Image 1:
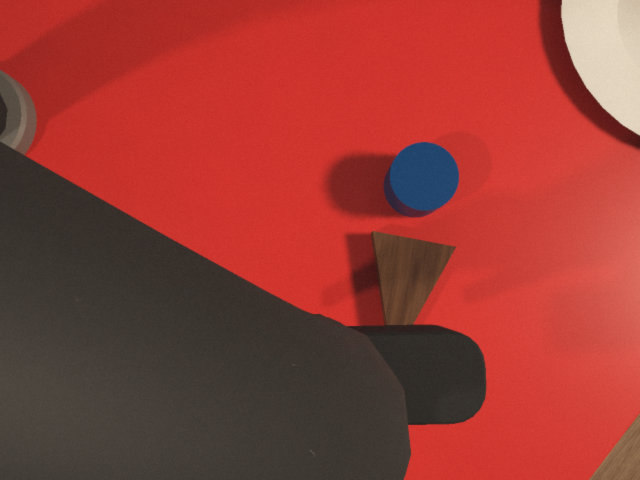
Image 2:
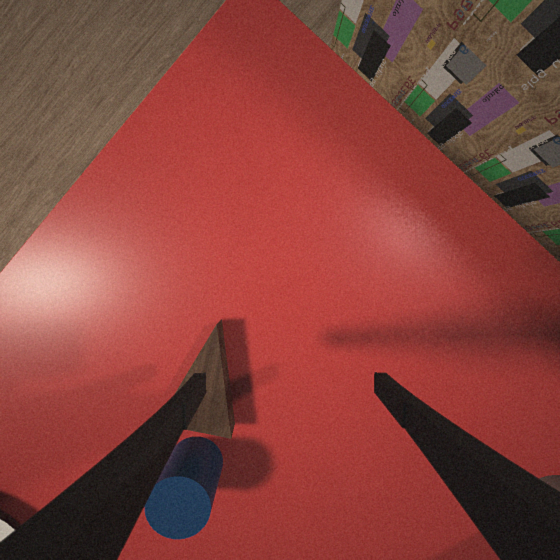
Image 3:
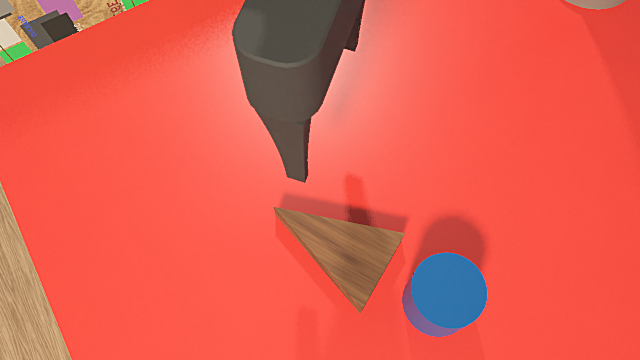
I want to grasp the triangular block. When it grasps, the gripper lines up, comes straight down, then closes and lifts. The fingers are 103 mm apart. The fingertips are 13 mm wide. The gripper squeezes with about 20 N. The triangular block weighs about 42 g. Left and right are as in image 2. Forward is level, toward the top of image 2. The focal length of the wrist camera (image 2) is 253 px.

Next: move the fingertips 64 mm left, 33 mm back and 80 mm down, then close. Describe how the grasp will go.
It's held firmly, and lifts cleanly.
